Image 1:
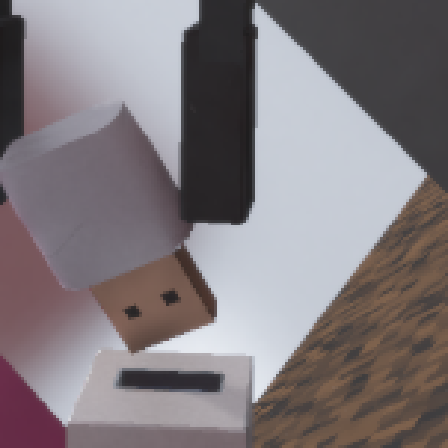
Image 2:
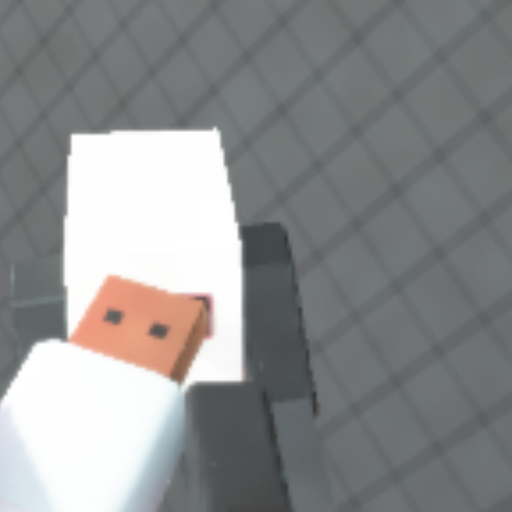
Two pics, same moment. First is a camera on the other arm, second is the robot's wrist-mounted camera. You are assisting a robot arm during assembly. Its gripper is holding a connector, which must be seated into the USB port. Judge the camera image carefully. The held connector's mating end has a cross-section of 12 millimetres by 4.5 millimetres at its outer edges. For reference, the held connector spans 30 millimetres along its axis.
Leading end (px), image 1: (174, 328)
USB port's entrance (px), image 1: (169, 380)
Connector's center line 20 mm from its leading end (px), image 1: (98, 202)
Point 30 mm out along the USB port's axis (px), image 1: (168, 135)
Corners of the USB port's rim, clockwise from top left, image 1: (121, 369), (221, 374), (218, 392), (115, 387)
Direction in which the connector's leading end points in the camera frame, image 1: [0.46, 0.85, 0.25]
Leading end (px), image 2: (157, 300)
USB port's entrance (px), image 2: (156, 317)
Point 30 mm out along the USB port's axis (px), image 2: (169, 497)
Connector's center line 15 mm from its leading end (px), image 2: (101, 407)
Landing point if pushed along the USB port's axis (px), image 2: (156, 278)
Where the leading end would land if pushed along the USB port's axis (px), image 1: (174, 363)
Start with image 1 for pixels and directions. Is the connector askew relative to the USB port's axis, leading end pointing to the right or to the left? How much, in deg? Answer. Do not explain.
Right, 27.2°
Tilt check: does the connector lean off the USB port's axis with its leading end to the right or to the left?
Right
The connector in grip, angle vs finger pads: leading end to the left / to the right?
Right
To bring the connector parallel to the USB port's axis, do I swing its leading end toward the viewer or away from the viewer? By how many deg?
Toward, 13.9°
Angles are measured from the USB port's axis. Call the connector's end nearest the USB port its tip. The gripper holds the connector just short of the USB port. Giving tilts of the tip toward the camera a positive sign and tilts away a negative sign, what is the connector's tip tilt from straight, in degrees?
-13.9°
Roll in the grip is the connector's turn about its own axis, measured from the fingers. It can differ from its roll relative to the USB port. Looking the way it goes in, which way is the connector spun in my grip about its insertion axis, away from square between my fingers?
Counterclockwise
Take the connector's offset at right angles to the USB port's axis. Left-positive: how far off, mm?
-0.7 mm
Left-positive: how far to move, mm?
0.7 mm
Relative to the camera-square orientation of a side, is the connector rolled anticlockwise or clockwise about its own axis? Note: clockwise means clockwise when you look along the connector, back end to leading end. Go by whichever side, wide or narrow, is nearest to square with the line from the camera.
Clockwise
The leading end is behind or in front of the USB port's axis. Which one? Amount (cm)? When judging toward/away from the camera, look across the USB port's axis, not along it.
Behind, 0.47 cm
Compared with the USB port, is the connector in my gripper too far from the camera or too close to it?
It's too far from the camera.
